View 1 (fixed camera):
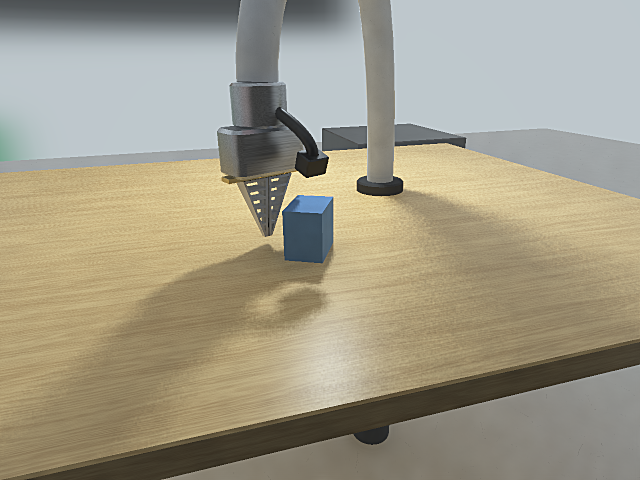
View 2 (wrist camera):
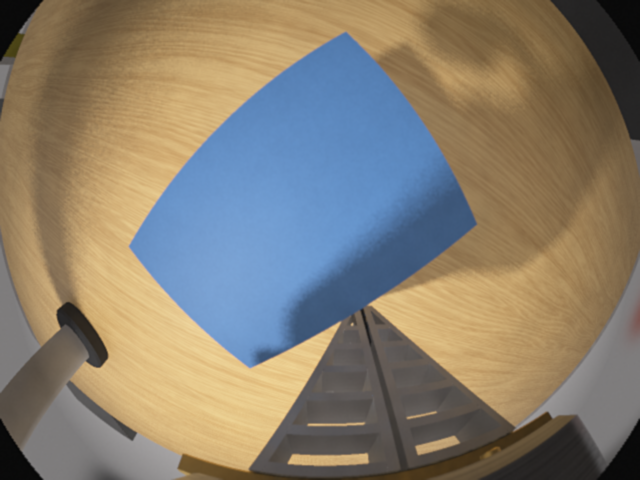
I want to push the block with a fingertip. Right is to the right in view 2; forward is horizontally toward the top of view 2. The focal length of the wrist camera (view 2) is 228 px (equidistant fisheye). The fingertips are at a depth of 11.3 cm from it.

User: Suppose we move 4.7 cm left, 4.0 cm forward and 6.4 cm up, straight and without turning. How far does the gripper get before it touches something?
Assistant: About 3.5 cm

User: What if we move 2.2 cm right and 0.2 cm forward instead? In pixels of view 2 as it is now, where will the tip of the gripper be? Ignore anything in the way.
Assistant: [401, 306]

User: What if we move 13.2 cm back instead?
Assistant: [343, 422]
